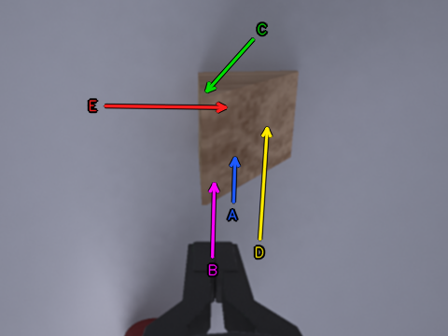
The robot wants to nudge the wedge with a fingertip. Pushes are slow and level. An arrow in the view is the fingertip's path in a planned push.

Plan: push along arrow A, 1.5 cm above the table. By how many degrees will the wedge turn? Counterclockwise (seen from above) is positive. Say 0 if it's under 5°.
0
